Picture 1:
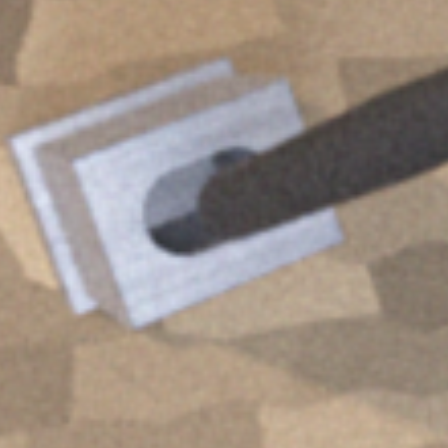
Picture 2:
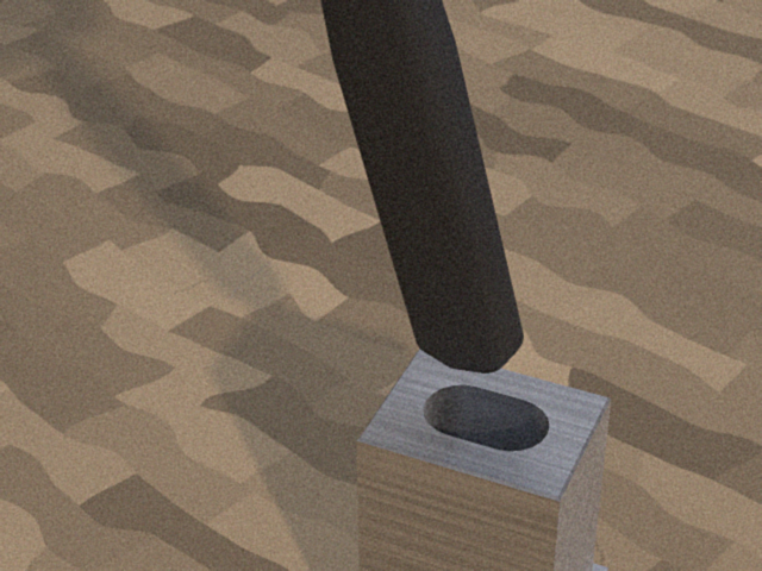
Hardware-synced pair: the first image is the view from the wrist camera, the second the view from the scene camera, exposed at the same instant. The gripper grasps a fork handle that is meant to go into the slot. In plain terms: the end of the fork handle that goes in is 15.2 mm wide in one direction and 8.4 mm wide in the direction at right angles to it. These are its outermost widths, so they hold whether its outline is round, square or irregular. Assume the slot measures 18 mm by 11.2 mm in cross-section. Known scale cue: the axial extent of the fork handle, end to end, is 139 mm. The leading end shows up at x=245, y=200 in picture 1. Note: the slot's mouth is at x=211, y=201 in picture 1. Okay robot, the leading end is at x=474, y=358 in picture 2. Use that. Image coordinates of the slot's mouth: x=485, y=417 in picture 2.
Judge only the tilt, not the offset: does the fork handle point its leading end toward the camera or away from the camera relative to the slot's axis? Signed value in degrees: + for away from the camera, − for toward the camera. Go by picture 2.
+6
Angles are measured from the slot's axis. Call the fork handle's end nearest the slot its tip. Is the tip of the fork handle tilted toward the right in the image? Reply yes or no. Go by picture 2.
yes
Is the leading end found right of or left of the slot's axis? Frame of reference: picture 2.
left
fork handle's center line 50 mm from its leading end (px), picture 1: x=430, y=122
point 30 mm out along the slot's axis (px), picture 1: x=276, y=221
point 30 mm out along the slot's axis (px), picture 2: x=494, y=240
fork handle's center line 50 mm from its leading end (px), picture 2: x=394, y=52
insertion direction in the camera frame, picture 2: [0.00, 0.80, 0.60]
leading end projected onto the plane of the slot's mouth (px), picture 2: x=472, y=414
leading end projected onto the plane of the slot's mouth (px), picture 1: x=225, y=194
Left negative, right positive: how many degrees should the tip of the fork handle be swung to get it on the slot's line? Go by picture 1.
6°
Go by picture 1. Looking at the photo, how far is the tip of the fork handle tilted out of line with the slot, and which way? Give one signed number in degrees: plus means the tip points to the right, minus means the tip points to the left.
-6°
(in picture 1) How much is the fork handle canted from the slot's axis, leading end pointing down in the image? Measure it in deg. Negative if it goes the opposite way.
+12
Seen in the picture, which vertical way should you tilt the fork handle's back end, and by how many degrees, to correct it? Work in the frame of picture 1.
Down, 12°
